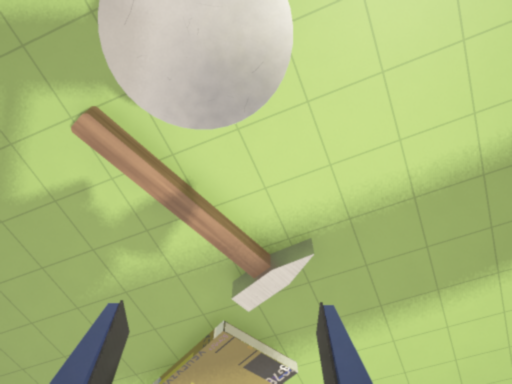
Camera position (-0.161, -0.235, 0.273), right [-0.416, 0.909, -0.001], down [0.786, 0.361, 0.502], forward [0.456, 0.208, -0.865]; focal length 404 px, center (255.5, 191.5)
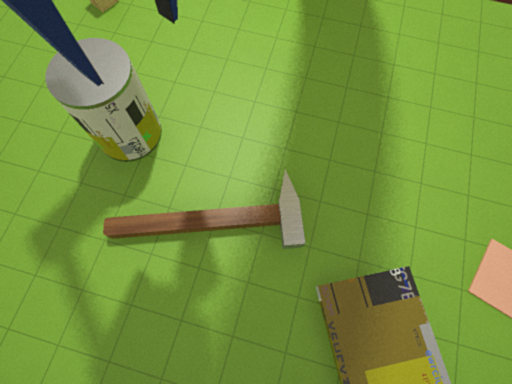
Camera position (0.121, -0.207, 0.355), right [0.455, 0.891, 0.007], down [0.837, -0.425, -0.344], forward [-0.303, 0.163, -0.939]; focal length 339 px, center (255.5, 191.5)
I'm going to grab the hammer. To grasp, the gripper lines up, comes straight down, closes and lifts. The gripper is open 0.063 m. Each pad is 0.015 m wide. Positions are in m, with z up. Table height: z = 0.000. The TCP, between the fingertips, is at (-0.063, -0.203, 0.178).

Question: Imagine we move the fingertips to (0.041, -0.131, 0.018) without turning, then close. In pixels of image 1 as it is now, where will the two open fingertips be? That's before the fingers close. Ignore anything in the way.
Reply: (230, 274) and (306, 275)

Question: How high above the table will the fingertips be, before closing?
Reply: 0.018 m

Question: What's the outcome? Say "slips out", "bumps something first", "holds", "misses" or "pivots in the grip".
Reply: holds

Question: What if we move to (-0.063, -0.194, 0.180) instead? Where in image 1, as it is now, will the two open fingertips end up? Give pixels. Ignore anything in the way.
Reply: (151, 327) and (341, 329)

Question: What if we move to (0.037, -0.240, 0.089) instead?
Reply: (63, 291) and (166, 292)

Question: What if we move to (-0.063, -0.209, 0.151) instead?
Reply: (130, 257) and (294, 258)

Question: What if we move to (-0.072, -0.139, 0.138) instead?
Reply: (300, 276) and (443, 277)

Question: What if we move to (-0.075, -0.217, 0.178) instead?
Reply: (90, 276) and (294, 278)

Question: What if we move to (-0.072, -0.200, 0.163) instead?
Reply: (153, 271) and (331, 272)

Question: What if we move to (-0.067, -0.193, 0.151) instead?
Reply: (173, 263) and (335, 265)
